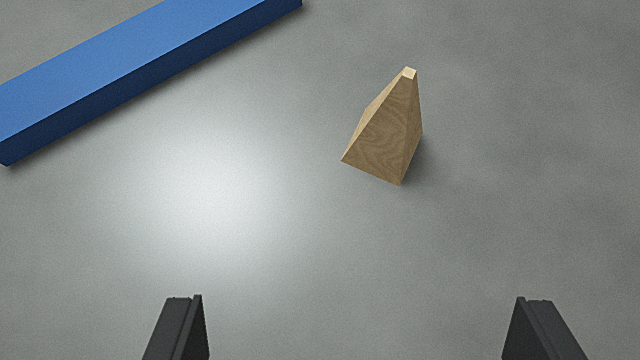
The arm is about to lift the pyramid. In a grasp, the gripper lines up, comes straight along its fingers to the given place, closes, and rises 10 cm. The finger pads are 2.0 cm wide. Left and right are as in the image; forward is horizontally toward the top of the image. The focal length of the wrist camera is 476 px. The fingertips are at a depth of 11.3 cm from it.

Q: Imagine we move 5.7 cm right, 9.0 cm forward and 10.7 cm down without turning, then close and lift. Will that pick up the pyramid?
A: No.
